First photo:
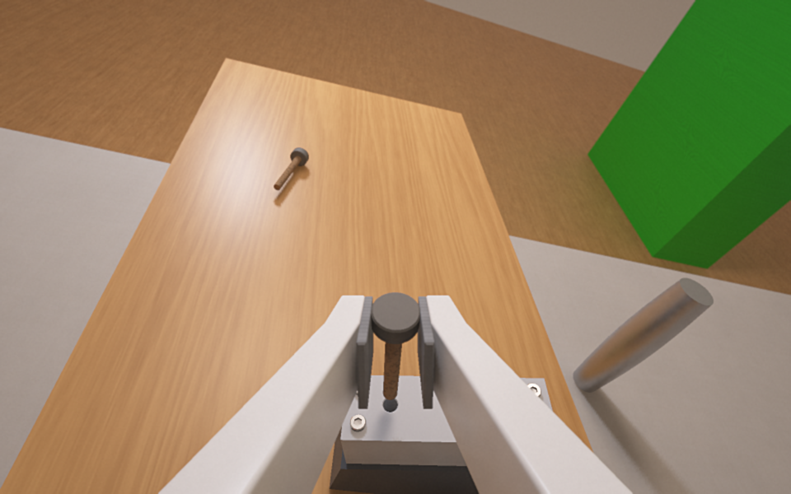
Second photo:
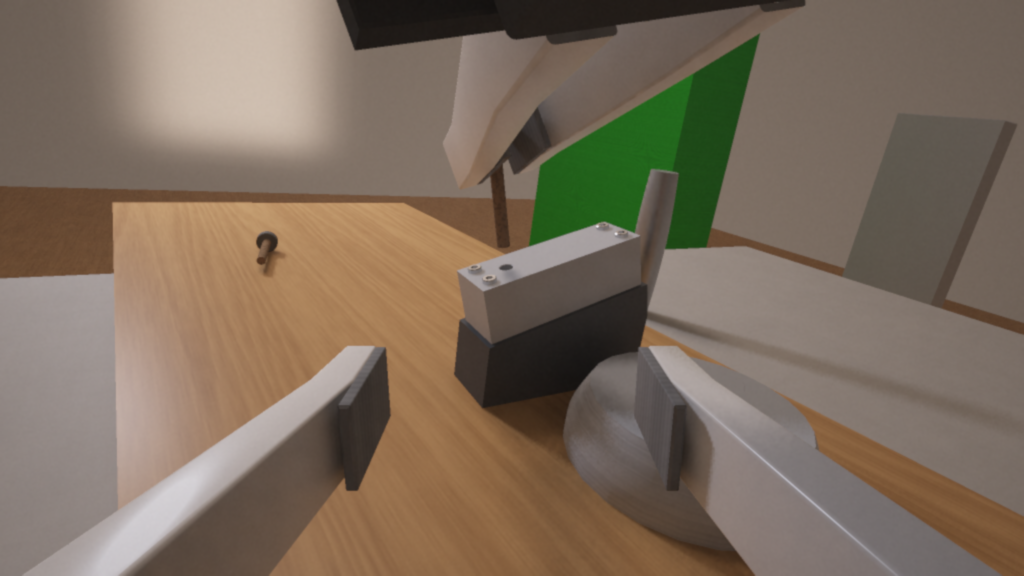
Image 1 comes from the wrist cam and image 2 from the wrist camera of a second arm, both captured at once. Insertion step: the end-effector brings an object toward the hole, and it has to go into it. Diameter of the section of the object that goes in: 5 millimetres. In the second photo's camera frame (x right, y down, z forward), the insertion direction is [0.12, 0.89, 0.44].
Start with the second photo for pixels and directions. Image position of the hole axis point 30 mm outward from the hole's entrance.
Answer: (496, 193)

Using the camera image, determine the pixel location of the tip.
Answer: (503, 245)

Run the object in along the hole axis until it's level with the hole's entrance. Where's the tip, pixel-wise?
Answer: (506, 267)

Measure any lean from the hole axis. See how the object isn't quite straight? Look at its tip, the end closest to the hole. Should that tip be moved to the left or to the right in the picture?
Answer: Right

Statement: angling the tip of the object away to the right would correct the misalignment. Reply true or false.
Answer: true

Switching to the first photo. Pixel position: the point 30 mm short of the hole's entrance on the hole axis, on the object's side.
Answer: (389, 360)

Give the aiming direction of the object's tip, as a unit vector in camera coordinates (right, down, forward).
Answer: [-0.04, 0.72, 0.69]

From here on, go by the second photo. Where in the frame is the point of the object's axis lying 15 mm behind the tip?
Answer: (500, 208)

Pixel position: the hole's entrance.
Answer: (506, 267)

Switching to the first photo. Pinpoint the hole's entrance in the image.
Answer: (390, 404)

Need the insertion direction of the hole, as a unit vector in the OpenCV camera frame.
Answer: [0.00, 0.72, 0.70]

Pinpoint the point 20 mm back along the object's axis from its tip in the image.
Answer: (392, 362)

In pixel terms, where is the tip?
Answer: (390, 393)

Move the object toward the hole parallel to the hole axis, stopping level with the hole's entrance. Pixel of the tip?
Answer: (390, 404)
